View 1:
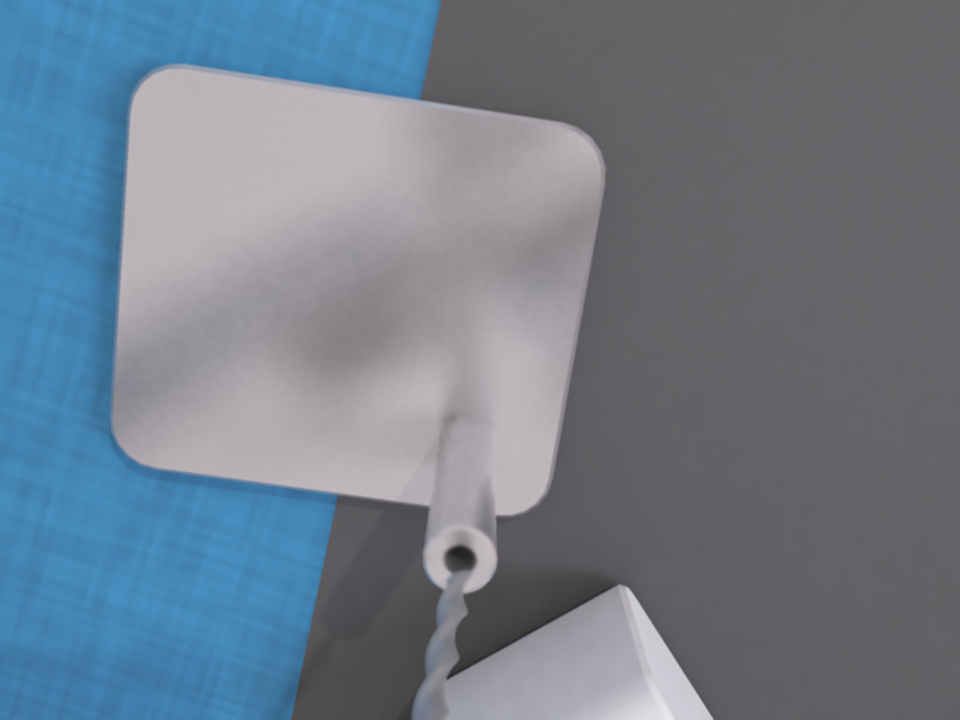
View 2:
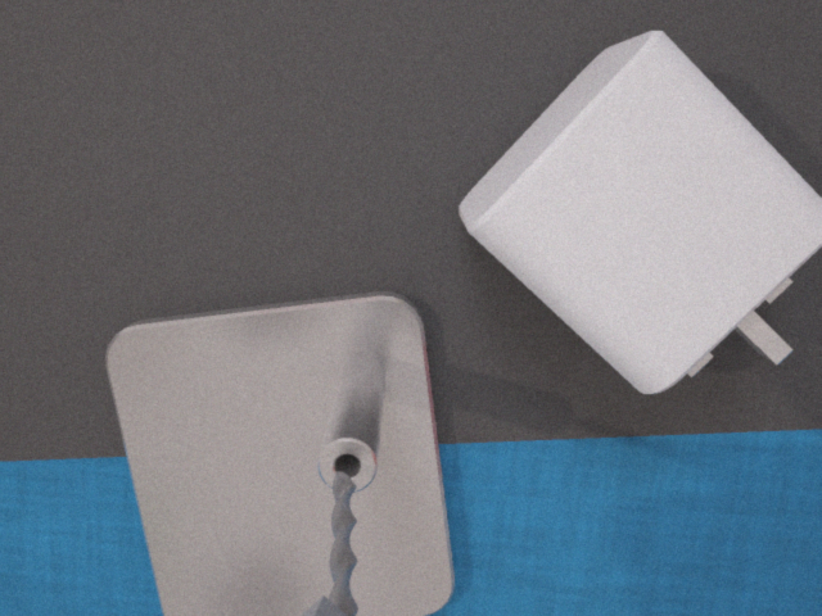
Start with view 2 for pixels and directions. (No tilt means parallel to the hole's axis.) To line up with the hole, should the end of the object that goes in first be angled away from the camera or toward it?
away
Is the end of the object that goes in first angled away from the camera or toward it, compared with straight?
toward
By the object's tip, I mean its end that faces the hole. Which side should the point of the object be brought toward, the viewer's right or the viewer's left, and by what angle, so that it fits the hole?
The viewer's right, 5°
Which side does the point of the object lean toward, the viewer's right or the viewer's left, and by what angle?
The viewer's left, 5°
